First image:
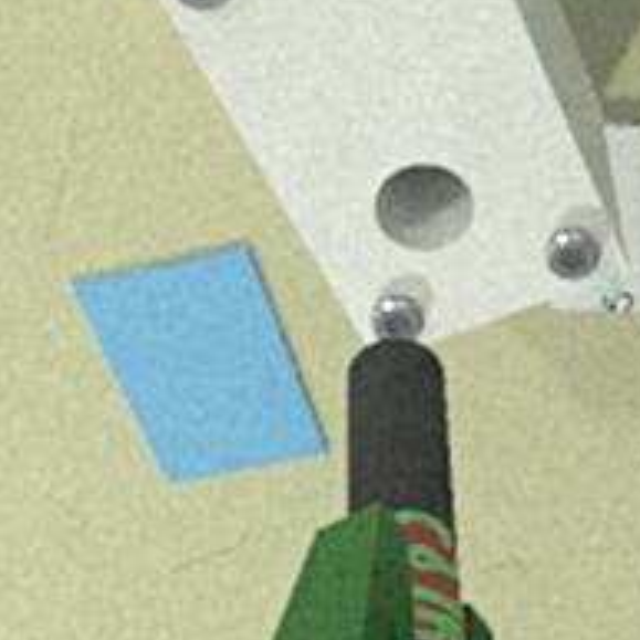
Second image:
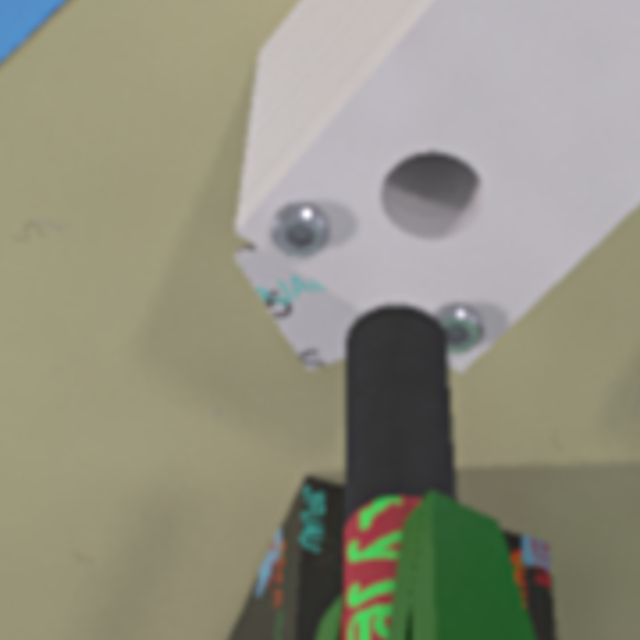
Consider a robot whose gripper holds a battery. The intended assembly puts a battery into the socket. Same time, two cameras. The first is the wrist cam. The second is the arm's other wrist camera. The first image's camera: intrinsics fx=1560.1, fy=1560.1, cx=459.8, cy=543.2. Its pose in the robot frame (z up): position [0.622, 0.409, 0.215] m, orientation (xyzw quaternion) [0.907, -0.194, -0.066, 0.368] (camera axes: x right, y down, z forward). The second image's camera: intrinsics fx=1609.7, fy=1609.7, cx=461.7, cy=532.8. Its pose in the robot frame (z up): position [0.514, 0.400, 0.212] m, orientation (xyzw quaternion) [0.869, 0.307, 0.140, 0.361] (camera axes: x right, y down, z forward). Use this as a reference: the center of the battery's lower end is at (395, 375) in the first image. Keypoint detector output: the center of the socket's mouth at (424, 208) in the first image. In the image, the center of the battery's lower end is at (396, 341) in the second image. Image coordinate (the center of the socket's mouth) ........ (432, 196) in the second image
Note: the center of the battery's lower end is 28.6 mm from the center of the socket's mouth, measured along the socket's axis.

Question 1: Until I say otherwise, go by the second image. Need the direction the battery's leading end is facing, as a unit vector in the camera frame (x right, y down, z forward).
[-0.05, -0.73, 0.69]
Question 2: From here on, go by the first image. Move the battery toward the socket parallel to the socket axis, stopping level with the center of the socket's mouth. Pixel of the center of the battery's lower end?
(397, 228)
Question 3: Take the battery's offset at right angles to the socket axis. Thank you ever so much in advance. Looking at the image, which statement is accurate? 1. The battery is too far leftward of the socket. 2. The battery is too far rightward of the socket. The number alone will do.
1
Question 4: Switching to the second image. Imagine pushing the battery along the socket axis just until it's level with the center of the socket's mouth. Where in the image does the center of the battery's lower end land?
(398, 184)
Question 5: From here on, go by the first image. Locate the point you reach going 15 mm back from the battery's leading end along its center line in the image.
(398, 466)
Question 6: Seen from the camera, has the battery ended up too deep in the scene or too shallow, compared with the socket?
Too deep
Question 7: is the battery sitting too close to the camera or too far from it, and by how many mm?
too far from the camera, 2.8 mm
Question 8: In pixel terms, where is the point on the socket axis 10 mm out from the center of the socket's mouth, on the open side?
(424, 255)
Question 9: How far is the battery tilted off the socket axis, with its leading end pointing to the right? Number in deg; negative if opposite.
-2
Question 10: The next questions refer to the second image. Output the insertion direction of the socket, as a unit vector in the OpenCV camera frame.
[-0.02, -0.71, 0.70]
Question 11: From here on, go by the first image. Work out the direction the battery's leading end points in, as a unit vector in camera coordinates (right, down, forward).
[-0.05, -0.68, 0.73]
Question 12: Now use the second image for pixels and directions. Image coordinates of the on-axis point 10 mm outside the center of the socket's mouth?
(433, 247)
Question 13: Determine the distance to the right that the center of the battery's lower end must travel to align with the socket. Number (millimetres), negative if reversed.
+3.9
